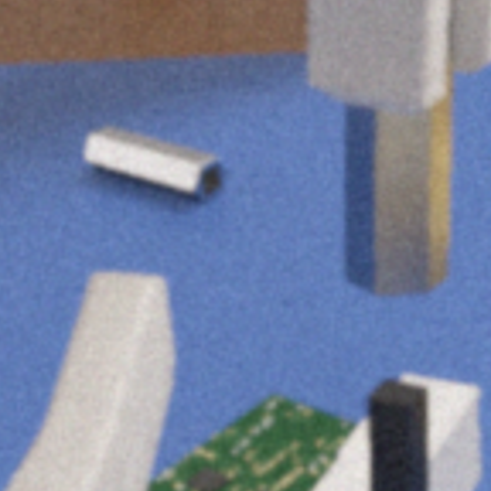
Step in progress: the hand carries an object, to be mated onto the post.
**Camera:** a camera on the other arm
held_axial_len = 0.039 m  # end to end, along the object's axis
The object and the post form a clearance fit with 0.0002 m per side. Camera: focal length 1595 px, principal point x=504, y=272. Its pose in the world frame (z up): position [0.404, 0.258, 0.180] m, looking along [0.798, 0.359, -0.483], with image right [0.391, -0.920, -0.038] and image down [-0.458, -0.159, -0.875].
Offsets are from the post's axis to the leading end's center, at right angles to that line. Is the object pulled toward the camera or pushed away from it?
pulled

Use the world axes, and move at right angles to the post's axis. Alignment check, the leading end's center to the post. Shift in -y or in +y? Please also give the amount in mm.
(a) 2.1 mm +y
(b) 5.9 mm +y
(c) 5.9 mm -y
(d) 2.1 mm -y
a

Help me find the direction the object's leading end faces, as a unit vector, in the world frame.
[-0.18, 0.00, -0.98]

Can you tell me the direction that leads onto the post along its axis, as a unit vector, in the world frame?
[-0.12, 0.00, -0.99]

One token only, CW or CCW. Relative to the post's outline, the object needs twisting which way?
CCW

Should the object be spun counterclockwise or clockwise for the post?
Counterclockwise
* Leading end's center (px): x=396, y=280
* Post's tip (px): x=397, y=391
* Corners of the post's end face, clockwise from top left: x=364, y=397, x=387, y=377, x=430, y=385, x=408, y=406
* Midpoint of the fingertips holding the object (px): x=410, y=81
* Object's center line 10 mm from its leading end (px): x=397, y=203
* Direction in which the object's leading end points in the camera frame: [-0.03, 0.94, 0.33]
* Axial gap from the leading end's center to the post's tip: 17.5 mm
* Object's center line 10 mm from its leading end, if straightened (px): x=395, y=205
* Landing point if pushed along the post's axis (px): x=399, y=406
